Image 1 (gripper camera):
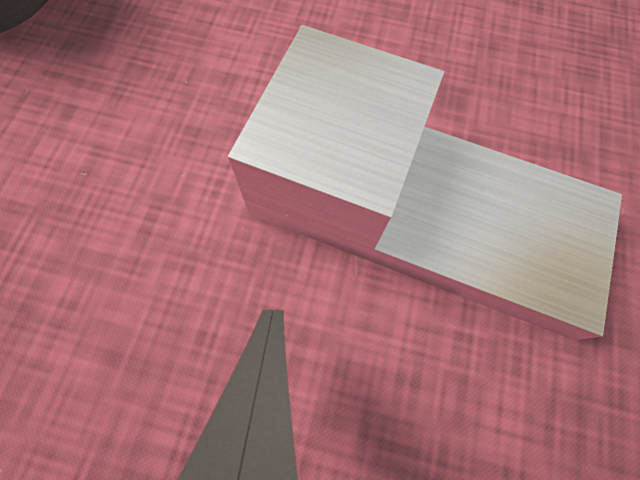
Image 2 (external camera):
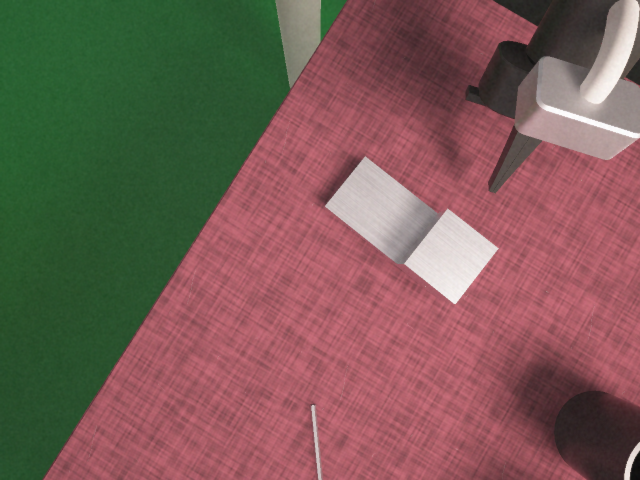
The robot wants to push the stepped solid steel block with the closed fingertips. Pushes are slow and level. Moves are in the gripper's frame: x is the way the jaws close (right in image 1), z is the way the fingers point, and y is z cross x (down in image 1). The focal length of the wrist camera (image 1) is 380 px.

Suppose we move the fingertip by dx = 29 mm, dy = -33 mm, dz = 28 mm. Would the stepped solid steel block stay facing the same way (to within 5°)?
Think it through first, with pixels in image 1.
The push goes from (273, 328) to (372, 194).
In image 1, it goes mostly up.
The center of mass is at (392, 177). Projected to the push's height, it's at (402, 155).
The push's line passes through the center of mass.
Pushing up, through the center of mass, slides it with almost no turn.
Answer: Yes.
